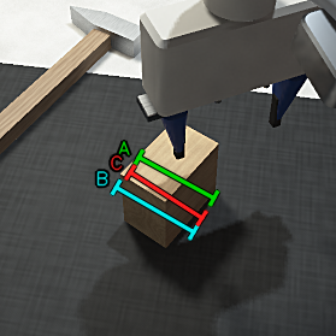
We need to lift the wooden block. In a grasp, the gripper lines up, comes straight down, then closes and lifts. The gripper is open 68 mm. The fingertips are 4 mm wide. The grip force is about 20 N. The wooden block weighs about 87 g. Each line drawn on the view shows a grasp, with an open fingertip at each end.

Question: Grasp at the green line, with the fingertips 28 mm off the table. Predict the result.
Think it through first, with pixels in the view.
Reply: Open fingertips: (138, 157) and (213, 198)
Way in: clear.
The fingers overlap it by 29 mm from their tips.
Width at the pads: 39 mm
Once gripped, the pads press on it head-on.
Weight: about 87 g
Center of mass: (170, 182), 7 mm horizontally from the middle of where it's gripped
The pads can hold that.
Answer: It's held firmly, and lifts cleanly.
